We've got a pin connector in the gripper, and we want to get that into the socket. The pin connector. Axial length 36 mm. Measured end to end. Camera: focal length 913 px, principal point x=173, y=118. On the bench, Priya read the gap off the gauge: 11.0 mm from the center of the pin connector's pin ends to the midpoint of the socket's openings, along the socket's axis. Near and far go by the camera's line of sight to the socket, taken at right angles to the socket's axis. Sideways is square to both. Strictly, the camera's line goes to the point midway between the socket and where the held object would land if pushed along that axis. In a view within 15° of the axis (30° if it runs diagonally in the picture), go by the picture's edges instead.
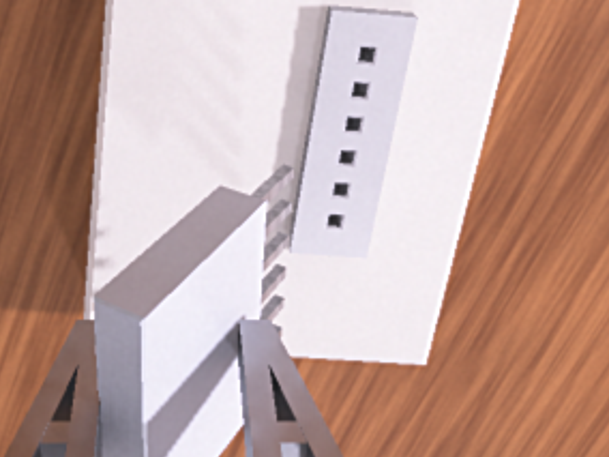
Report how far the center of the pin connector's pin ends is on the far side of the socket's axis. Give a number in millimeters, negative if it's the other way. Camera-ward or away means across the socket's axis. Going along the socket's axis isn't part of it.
7

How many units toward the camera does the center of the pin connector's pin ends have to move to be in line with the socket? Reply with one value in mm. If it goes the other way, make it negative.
7

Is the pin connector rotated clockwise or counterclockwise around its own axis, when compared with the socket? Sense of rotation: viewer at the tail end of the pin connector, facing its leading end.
counterclockwise

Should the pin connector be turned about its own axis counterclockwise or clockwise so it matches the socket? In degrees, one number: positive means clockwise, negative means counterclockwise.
4

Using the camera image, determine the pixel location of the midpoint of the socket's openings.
x=350, y=141

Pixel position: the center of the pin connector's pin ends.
x=282, y=254

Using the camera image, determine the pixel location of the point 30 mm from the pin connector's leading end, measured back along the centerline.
x=155, y=393

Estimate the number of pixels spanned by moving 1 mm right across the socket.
7.3

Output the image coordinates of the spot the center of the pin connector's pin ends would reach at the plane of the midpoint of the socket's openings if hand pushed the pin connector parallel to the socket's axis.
x=271, y=212
